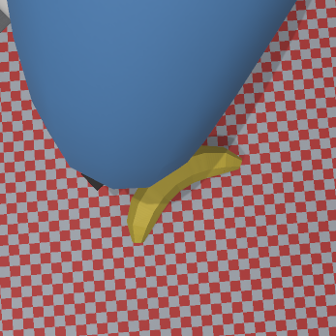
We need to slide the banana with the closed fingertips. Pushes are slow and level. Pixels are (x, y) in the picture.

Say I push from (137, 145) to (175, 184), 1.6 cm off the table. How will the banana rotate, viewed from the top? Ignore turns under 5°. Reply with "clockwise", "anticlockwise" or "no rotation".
no rotation
